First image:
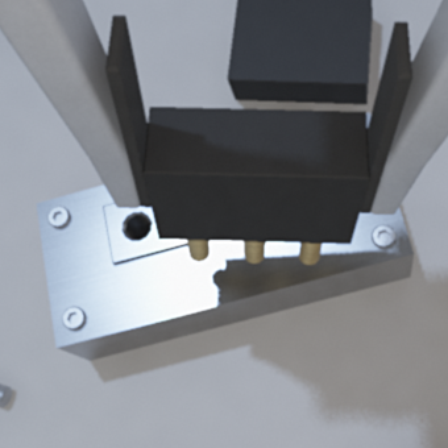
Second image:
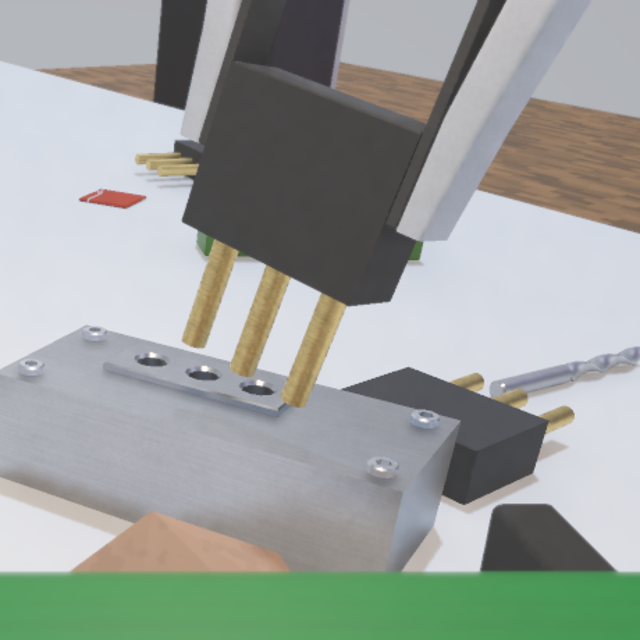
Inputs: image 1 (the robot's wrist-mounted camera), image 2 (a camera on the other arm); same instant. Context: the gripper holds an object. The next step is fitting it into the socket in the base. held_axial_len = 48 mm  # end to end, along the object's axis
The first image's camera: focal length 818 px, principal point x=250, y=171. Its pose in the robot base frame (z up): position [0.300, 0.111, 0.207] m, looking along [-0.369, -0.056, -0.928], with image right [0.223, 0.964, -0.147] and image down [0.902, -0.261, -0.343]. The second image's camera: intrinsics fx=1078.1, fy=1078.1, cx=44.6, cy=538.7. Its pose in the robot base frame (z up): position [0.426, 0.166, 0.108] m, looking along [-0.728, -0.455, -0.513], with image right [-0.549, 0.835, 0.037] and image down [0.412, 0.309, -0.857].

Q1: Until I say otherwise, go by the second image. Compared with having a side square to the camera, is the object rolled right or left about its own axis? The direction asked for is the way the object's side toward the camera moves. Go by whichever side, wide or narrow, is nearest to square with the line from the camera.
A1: left

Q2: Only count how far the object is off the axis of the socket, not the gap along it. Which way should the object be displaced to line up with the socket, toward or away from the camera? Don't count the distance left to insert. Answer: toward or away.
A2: away

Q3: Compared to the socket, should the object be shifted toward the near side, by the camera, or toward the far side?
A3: Toward the far side, 20.9 mm.

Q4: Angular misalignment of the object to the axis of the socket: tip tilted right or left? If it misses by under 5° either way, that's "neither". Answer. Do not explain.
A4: left

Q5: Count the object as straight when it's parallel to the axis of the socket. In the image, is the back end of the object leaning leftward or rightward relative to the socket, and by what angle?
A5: Rightward, 12°

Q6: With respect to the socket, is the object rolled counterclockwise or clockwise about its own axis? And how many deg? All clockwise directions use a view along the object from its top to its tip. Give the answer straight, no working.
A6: clockwise, 14°

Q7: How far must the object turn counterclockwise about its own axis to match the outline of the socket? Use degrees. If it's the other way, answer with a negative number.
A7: 14

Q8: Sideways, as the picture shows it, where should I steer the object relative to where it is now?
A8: Further left

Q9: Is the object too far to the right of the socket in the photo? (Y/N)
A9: Y
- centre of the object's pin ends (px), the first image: x=254, y=253
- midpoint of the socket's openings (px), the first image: x=185, y=213
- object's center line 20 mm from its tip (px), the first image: x=255, y=214
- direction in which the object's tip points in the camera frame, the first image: [-0.01, 0.48, 0.88]
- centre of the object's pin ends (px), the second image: x=241, y=371
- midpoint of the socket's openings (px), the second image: x=204, y=373
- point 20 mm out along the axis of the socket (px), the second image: x=215, y=277
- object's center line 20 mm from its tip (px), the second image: x=280, y=266
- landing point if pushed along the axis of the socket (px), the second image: x=234, y=418
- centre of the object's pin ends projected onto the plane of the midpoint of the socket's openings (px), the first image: x=260, y=263
